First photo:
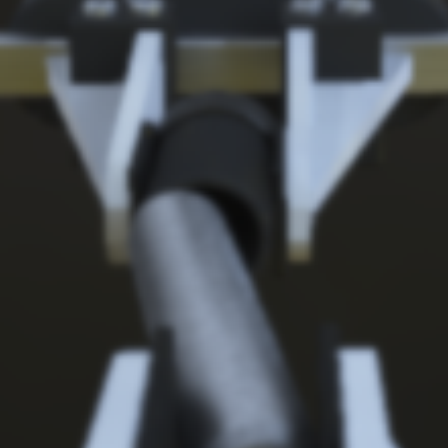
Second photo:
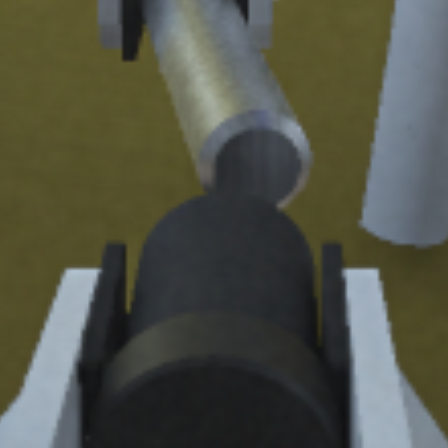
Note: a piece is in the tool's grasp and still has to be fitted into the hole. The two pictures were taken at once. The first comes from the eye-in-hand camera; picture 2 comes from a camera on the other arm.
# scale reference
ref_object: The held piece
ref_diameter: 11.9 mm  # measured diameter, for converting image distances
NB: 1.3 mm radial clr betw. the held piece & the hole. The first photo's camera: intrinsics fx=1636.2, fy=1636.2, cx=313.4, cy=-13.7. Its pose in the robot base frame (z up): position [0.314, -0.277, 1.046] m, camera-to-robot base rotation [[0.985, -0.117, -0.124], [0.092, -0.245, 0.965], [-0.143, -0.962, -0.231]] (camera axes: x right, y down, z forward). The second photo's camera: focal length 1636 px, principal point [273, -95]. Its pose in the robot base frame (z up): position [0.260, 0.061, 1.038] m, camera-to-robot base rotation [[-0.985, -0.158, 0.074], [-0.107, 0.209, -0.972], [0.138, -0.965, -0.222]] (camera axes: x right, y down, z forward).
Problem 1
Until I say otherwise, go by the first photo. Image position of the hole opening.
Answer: [205, 239]
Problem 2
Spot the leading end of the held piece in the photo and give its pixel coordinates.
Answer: [175, 235]
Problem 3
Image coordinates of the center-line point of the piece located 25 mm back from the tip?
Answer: [203, 316]
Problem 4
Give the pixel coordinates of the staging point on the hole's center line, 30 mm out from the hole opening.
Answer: [190, 340]
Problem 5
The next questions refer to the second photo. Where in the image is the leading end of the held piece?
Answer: [257, 169]
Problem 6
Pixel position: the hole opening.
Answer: [226, 273]
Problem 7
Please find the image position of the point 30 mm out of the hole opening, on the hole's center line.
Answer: [234, 153]
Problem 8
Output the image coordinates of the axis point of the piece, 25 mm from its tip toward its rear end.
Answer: [220, 82]
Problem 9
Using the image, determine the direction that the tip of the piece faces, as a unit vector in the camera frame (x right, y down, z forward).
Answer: [0.18, 0.25, -0.95]
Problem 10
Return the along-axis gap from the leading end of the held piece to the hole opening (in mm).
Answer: 12.5 mm
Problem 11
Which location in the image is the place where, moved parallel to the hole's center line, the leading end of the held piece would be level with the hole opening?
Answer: [255, 220]
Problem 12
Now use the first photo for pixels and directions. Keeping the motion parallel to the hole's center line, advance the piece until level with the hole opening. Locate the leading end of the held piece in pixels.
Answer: [182, 199]
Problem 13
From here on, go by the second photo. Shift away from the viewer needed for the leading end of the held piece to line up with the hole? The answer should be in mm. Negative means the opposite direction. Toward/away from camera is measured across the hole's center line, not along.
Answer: +5.6
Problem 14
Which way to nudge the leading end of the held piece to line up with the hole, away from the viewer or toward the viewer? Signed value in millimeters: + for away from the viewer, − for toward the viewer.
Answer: +5.6
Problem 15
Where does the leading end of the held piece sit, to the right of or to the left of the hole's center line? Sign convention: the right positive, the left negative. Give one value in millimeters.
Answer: +2.5
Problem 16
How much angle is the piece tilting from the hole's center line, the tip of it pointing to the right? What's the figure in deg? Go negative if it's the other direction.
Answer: +11
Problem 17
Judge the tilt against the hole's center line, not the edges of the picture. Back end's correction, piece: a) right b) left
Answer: a
